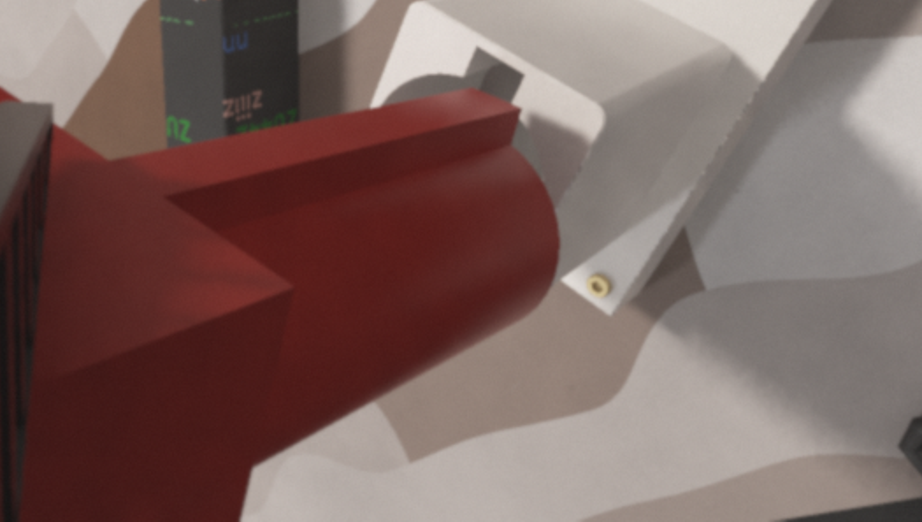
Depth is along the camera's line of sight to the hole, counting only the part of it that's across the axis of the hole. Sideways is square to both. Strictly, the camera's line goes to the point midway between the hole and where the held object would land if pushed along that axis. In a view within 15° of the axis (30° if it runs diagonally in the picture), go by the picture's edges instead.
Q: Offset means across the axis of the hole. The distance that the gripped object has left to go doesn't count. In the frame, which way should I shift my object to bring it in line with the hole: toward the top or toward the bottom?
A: top

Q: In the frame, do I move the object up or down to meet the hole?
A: up

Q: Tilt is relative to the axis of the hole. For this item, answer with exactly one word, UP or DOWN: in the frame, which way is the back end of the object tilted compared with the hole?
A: UP

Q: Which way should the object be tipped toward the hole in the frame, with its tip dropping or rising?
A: rising

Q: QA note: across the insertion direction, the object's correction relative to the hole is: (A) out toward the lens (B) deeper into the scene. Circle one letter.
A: B

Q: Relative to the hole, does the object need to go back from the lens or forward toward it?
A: Back from the lens, 4.0 mm.

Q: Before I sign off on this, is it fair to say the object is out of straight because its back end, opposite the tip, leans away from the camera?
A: No

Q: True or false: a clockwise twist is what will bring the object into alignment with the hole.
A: True
